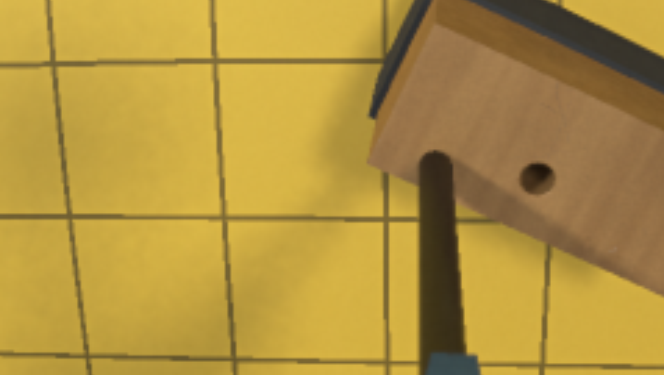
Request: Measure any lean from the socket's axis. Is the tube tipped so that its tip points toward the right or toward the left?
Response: Its tip points toward the left.
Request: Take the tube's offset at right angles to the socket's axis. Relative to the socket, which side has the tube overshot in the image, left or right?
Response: Left
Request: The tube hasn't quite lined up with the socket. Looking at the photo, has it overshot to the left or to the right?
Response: It has overshot to the left.
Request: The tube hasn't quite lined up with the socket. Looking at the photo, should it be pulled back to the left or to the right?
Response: It should be pulled back to the right.
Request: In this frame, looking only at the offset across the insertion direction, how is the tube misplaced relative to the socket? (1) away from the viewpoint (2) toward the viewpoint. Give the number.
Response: 2
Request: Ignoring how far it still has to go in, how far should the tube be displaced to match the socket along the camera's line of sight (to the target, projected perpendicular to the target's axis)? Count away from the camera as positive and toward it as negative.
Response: +4.1 mm
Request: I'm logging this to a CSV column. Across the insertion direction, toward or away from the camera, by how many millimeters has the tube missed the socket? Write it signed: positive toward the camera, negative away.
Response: 4.1
